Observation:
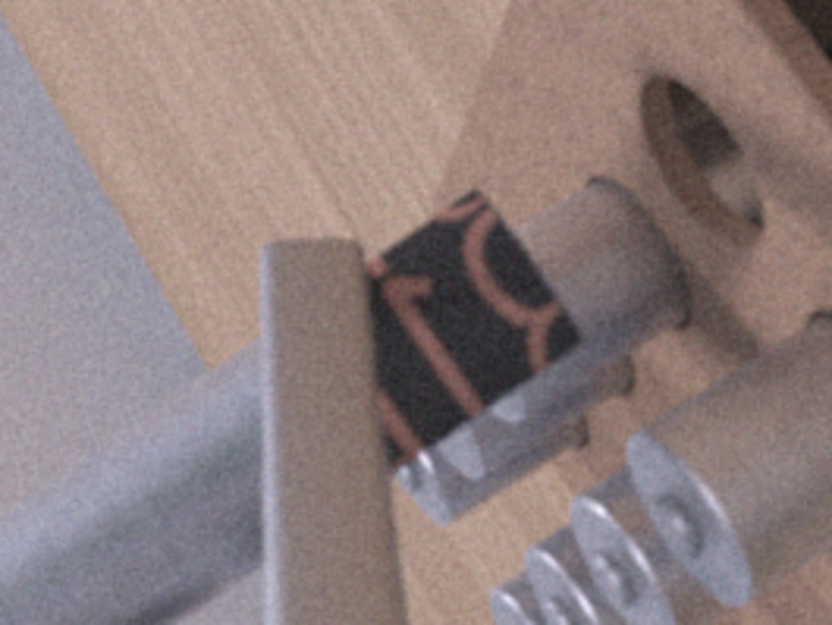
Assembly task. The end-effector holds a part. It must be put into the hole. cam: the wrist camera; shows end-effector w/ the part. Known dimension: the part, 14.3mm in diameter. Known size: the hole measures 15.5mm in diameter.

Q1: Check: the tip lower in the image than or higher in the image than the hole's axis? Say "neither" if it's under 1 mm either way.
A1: neither
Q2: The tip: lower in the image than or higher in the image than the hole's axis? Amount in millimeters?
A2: 0 mm
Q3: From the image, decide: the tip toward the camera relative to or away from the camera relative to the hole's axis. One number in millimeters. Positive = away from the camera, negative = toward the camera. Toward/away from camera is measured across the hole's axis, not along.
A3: 0
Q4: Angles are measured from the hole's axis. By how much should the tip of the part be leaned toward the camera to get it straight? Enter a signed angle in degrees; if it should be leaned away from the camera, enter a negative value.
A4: -16°
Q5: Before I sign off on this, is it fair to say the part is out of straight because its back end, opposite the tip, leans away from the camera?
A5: Yes
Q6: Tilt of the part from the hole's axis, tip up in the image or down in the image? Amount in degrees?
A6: up, 4°
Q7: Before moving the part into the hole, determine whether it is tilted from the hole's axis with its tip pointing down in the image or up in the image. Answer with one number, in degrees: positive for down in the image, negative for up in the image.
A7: -4
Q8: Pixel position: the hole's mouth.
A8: (699, 162)
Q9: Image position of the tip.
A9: (531, 262)
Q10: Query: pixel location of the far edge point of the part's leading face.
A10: (526, 263)
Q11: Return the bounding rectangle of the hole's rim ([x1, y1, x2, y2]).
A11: [638, 74, 764, 249]
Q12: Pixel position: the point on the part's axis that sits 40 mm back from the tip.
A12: (100, 561)
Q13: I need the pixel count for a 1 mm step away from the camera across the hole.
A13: 5.2
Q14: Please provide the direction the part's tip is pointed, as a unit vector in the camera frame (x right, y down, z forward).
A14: [0.82, -0.57, 0.00]
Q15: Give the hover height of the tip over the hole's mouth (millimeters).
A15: 16 mm
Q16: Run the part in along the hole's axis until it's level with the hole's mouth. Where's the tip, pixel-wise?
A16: (701, 162)
